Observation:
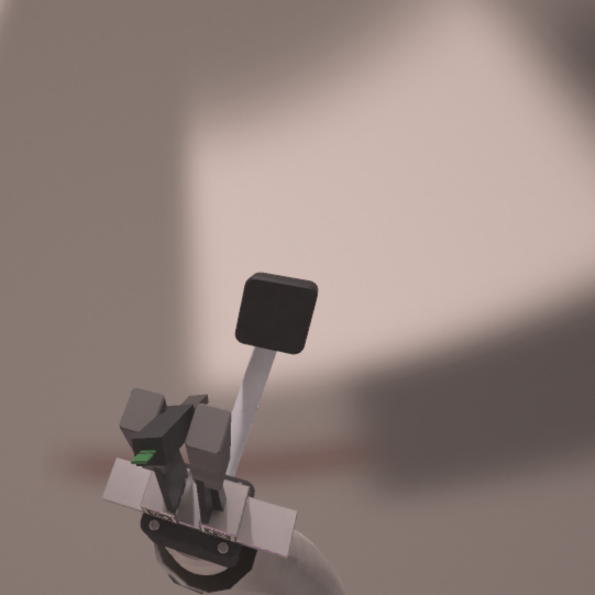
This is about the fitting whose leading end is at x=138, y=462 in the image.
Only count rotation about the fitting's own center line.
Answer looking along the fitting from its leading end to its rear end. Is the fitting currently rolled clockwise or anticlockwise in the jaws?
Anticlockwise

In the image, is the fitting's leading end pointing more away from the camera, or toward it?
Toward
